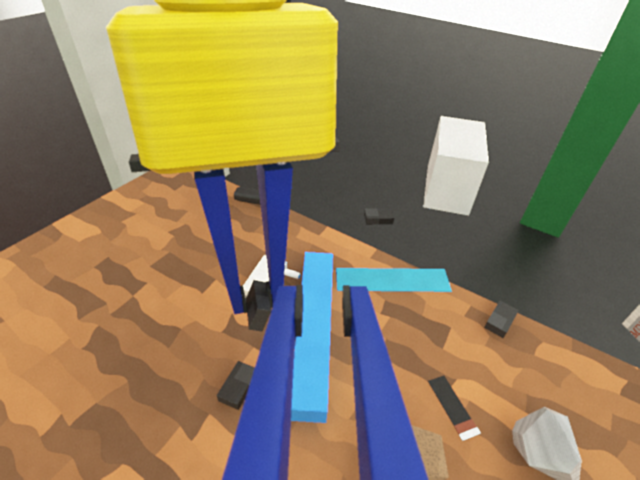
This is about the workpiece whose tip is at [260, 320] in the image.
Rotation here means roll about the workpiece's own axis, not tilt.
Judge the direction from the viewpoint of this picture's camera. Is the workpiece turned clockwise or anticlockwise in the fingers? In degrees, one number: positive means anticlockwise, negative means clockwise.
-24

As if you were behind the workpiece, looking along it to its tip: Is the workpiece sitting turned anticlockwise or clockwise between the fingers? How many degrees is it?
Anticlockwise, 24 deg

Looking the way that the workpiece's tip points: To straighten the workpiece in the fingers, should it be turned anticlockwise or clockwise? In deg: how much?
Clockwise, 24 deg
